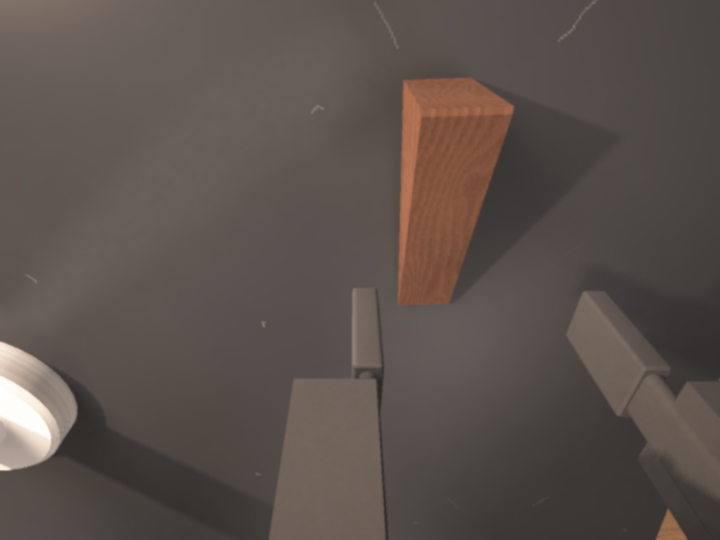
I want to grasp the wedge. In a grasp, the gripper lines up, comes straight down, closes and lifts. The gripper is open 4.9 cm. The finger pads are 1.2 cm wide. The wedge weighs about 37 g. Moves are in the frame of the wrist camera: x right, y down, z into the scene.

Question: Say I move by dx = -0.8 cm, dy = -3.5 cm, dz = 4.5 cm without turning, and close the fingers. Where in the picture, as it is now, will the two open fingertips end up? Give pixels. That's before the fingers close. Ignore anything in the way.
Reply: (349, 198) and (486, 201)

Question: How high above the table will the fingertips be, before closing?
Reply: 2.5 cm

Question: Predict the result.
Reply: It's held firmly, and lifts cleanly.
